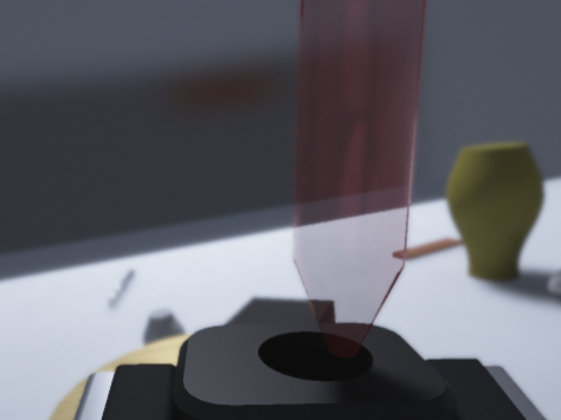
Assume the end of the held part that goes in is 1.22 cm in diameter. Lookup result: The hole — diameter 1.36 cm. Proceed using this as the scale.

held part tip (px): (342, 351)
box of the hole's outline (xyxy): [258, 331, 373, 381]
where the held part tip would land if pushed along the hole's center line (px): (342, 359)
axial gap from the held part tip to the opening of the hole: 1 mm
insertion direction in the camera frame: [0.01, 0.98, 0.20]
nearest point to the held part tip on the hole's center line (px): (314, 345)
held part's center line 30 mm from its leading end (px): (356, 81)
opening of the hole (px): (314, 353)
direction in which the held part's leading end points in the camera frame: [0.00, 0.98, 0.19]
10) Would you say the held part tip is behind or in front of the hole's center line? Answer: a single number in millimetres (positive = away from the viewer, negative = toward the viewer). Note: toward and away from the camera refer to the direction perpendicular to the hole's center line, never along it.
-1
